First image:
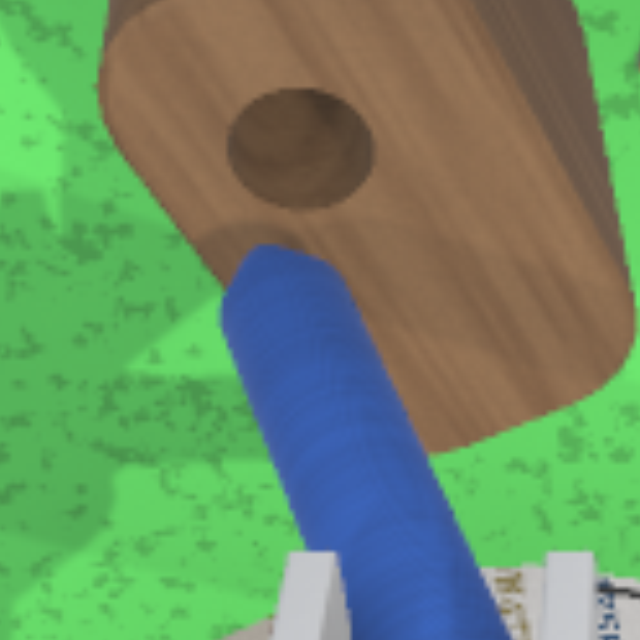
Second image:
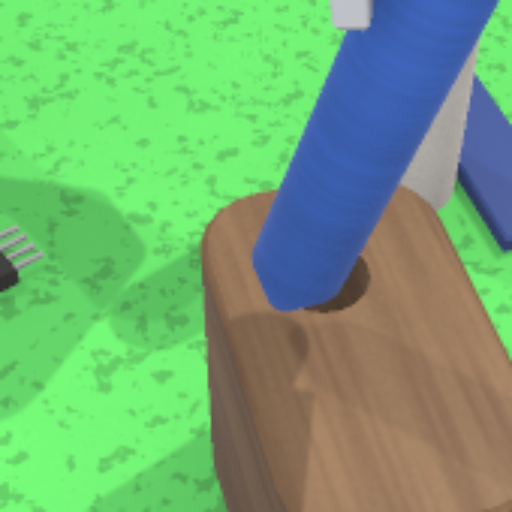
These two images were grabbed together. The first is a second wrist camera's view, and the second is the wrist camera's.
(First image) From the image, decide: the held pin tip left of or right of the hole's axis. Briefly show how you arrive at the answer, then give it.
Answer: Tip at (265, 263), hole at (301, 150)
Gap along the axis ≈ 4.2 mm
Pushed straight in, it lands at (266, 231)
Its miss has a component of 33.9 px left
Scale that way ≈ 12.49 px/mm
Offset = 33.9 / 12.49 = 2.7 mm
Answer: Left
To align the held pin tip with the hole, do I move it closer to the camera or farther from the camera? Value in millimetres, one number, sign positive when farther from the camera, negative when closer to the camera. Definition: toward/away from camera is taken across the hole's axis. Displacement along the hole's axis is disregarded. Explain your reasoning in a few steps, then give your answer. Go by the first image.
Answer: The first image: tip at (265, 263), hole at (301, 150)
The second image: tip at (282, 298), hole at (321, 274)
Let g be the gap along the axis, d the offset away from the first image's camera, and s the offset to the right in the first image
s ≈ -2.7 mm
In the first image it looks 9.1 mm out along the axis: 0.56 g + 0.83 d + 0.01 s = 9.1
In the second image it looks -3.0 mm out along the axis: 0.65 g - 0.75 d - 0.14 s = -3.0
Solving: g = 4.2 mm, d = 8.2 mm
Answer: -8.2
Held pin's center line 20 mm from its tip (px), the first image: (331, 418)
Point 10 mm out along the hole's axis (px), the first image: (300, 225)
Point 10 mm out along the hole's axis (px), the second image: (325, 217)
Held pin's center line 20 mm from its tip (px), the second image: (339, 182)
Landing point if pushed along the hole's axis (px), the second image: (282, 321)
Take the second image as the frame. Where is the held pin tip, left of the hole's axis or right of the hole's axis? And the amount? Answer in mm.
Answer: 4.3 mm left
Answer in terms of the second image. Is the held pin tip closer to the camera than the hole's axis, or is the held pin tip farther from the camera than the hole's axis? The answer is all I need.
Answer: Closer
